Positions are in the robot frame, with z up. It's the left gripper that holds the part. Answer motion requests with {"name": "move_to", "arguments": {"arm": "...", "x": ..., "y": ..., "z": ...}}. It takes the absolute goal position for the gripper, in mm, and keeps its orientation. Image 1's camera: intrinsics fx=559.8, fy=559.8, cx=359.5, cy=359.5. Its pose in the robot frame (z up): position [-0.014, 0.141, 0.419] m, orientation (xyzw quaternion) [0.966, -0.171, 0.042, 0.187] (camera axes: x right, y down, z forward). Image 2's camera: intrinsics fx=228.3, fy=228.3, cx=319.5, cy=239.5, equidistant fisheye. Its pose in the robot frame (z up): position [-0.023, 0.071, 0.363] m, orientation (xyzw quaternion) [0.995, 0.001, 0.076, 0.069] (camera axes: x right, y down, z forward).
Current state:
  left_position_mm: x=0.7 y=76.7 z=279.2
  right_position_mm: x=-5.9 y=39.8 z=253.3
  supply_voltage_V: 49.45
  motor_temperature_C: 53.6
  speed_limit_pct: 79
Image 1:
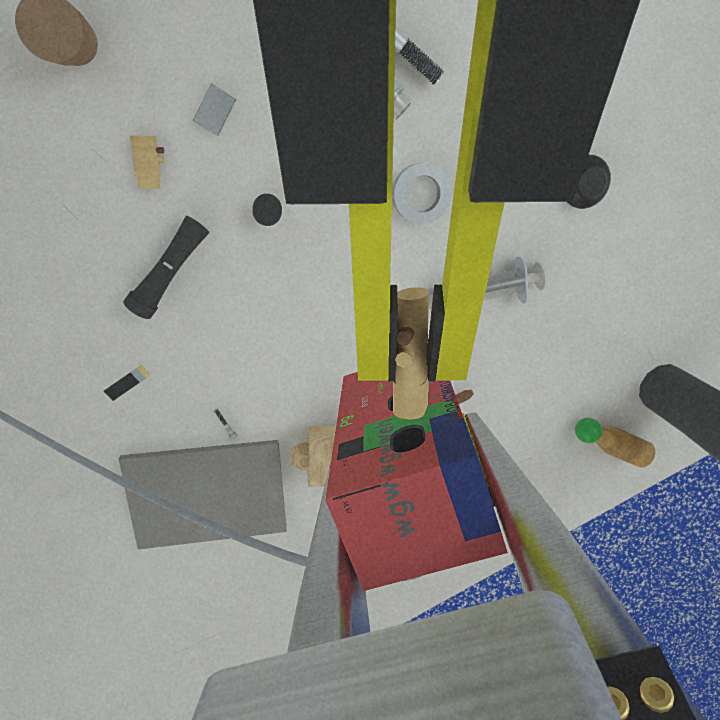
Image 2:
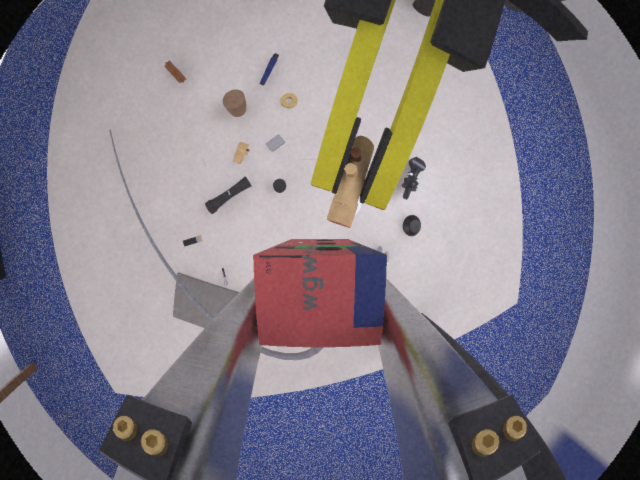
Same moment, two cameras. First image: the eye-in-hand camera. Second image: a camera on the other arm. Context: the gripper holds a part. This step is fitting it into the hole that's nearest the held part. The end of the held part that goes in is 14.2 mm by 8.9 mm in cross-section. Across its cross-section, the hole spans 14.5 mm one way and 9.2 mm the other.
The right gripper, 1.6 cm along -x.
{"name": "move_to", "arguments": {"arm": "right", "x": -21.9, "y": 39.8, "z": 253.3}}
